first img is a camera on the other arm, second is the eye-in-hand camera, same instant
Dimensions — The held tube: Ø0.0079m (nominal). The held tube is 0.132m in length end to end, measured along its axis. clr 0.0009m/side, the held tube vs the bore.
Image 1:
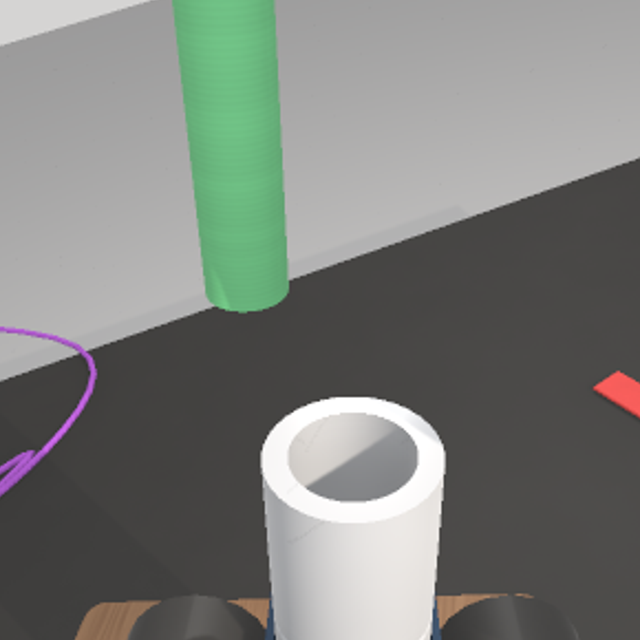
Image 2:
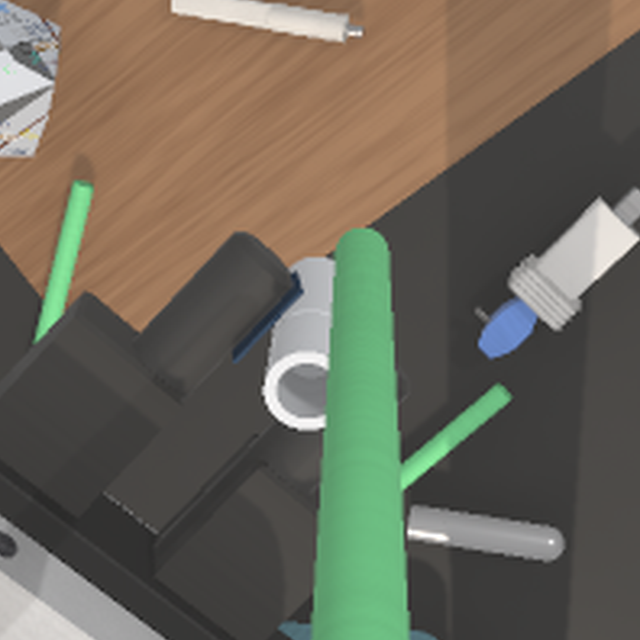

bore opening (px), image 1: (353, 454)
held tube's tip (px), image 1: (247, 289)
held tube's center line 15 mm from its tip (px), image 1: (235, 138)
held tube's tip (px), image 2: (361, 252)
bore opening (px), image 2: (307, 391)
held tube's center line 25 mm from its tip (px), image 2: (361, 317)
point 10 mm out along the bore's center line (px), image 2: (304, 420)
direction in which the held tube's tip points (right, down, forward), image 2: [0.00, -0.41, 0.91]
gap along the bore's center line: 0.5 mm
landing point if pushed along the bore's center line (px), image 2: (362, 251)
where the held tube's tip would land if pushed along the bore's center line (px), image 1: (247, 293)
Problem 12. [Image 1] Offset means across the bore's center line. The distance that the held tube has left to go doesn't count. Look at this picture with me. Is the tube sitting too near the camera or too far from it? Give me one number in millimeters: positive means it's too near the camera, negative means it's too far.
-23.1 mm
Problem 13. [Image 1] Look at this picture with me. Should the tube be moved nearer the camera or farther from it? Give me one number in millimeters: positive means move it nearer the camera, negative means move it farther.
+23.1 mm
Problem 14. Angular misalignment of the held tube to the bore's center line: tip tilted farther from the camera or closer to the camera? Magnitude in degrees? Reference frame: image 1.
0°
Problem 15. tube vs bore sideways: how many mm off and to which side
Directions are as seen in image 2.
7.1 mm, right
